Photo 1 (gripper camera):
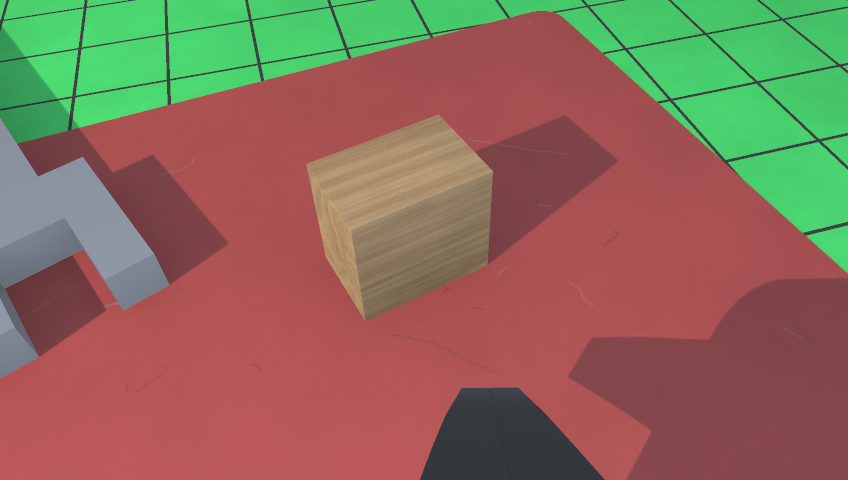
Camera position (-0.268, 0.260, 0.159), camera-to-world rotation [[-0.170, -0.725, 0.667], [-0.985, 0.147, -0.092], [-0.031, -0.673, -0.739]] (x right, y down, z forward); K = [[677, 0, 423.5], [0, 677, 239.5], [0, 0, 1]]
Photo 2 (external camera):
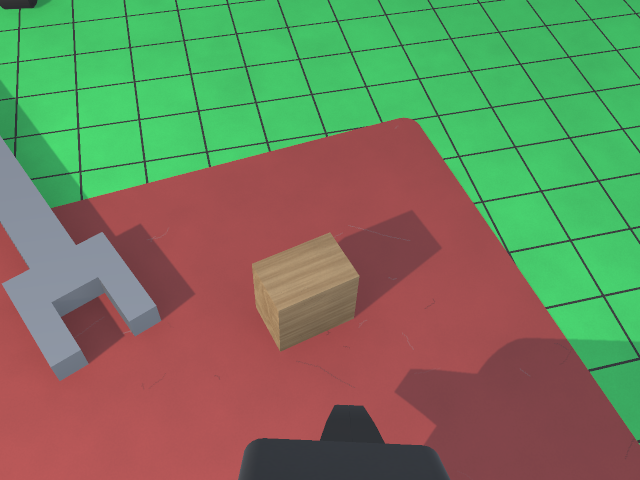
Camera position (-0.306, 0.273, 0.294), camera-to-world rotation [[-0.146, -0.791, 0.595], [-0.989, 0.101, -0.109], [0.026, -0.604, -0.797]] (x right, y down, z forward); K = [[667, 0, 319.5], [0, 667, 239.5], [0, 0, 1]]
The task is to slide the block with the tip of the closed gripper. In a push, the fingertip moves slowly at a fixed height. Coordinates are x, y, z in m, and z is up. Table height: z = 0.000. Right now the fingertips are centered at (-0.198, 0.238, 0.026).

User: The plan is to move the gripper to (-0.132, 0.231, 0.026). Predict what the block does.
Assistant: It slides, and turns counterclockwise by about 30° (seen from above).

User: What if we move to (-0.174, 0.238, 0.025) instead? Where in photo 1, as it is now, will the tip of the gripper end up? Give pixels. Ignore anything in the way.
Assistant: (465, 318)

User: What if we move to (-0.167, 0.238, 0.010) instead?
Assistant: (459, 331)
